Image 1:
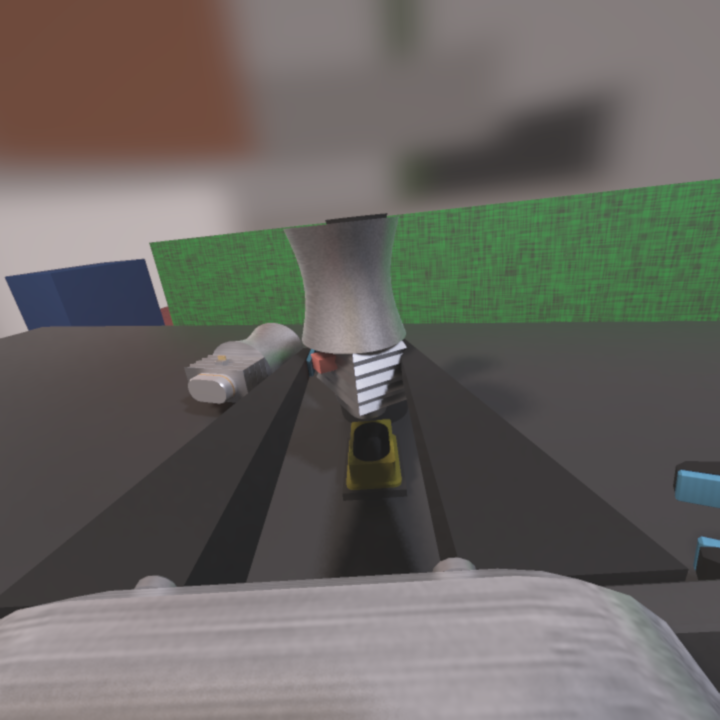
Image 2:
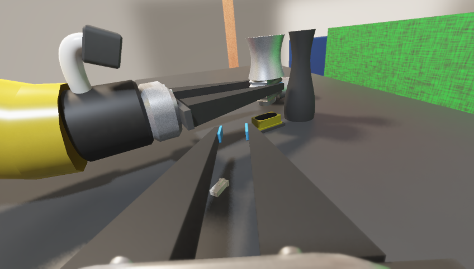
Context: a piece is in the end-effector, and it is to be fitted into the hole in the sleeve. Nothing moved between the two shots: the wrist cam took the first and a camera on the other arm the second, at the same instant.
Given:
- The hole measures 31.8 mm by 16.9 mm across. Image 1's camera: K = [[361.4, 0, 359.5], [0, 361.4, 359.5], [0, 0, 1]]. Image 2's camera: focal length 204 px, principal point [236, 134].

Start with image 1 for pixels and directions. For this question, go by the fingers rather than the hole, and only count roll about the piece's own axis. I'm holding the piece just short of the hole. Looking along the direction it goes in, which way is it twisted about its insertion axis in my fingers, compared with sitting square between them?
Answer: Counterclockwise
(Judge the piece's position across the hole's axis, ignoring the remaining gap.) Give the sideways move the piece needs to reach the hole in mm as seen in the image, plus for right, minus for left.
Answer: +3.0 mm
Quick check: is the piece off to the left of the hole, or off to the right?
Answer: It's off to the left.
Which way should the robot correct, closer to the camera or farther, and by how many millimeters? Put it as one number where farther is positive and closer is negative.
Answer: -5.3 mm
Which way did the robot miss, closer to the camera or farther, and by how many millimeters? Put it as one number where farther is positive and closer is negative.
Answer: +5.3 mm
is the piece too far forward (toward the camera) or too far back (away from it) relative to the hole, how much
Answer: too far back, 5.3 mm
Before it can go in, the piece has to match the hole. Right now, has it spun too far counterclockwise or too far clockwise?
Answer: counterclockwise
